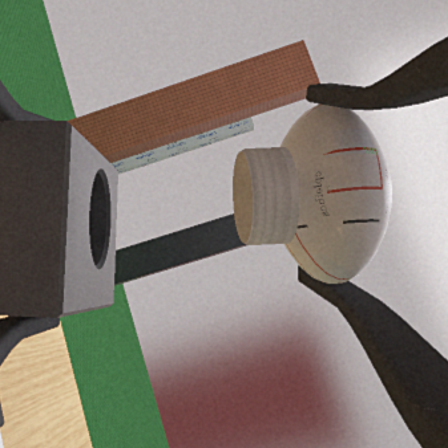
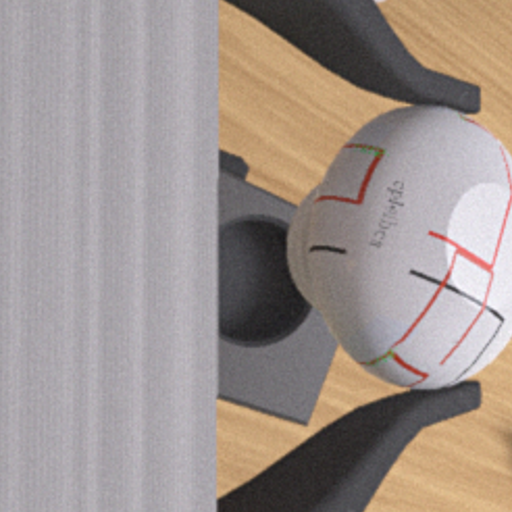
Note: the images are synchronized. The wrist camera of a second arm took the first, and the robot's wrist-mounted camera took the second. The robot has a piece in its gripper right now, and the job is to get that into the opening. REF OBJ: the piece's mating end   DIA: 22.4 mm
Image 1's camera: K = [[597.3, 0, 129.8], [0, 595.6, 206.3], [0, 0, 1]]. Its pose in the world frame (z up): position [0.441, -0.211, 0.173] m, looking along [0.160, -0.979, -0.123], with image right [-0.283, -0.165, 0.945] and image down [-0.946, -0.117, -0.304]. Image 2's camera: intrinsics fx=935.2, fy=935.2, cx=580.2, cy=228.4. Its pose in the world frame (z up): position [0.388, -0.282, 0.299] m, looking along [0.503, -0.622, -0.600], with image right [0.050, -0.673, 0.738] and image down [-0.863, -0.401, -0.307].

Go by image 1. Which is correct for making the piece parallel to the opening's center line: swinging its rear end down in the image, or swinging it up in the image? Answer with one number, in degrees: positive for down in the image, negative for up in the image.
+3.4

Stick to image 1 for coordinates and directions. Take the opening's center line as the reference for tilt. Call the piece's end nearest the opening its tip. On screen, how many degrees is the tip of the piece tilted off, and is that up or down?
3.4°, down

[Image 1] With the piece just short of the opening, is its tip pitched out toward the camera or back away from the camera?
Out toward the camera

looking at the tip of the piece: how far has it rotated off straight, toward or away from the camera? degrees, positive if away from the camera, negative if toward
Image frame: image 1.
-11.2°

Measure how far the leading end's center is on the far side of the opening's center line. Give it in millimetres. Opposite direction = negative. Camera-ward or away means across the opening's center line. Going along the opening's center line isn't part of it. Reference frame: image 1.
-2.9

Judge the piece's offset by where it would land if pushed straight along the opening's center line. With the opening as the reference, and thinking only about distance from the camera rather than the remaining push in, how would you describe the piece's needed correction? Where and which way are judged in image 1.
Further from the camera
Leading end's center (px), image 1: [241, 197]
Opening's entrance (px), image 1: [101, 218]
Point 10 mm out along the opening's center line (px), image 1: [141, 219]
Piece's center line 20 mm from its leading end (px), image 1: [327, 193]
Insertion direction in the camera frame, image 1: [-0.99, -0.01, 0.17]
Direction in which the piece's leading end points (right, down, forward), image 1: [-1.00, 0.04, -0.03]
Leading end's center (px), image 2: [342, 247]
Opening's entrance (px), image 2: [257, 280]
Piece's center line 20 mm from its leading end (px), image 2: [433, 246]
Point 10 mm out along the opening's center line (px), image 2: [281, 282]
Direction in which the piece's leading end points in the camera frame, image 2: [-0.82, 0.01, 0.58]
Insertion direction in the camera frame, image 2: [-0.68, 0.02, 0.73]
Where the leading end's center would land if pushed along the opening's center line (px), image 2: [251, 247]
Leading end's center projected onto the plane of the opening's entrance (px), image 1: [98, 195]

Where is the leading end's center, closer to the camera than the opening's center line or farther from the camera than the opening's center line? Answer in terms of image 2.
Closer
